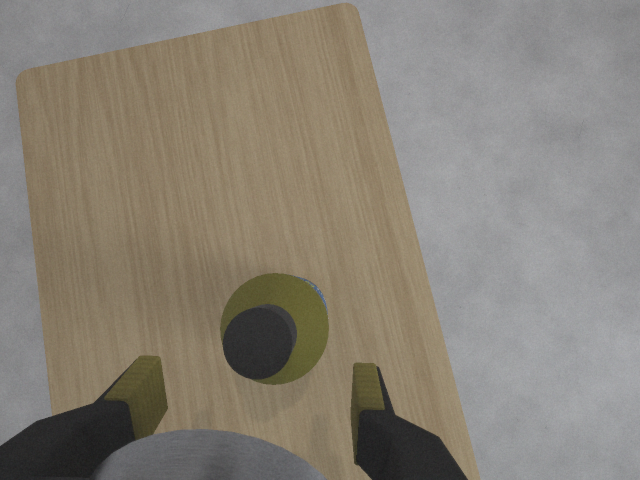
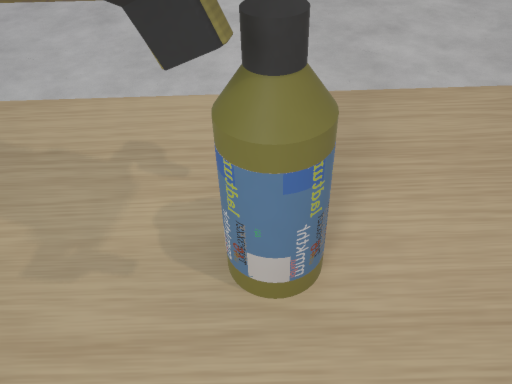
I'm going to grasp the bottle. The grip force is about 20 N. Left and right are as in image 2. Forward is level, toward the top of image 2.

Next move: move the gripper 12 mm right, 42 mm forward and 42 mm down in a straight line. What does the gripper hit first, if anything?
The bottle
